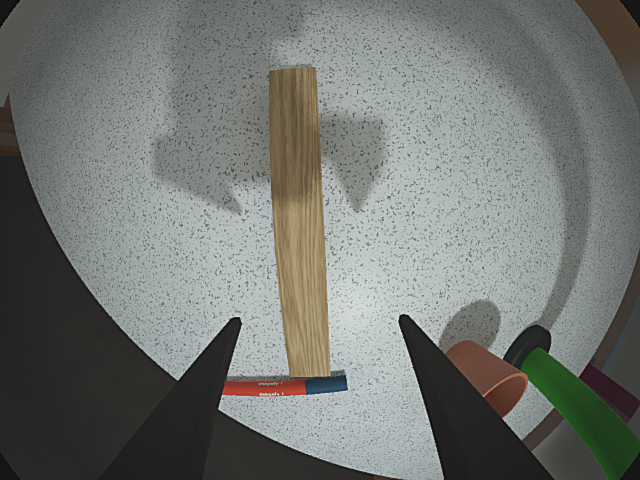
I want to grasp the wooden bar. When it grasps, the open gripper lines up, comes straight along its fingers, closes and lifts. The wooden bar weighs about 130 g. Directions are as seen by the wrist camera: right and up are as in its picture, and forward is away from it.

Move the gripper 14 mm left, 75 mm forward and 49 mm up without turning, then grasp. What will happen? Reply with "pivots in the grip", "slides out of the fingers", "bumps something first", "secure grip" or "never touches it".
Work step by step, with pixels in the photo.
Open fingertips: (252, 228) and (351, 226)
Their height above the table: 5 mm
Way in: clear.
The fingers overlap it by 21 mm from their tips.
Width at the pads: 35 mm
Once gripped, the pads press on it head-on.
Weight: about 130 g
Center of mass: (300, 230)
The pads can hold that.
Answer: secure grip
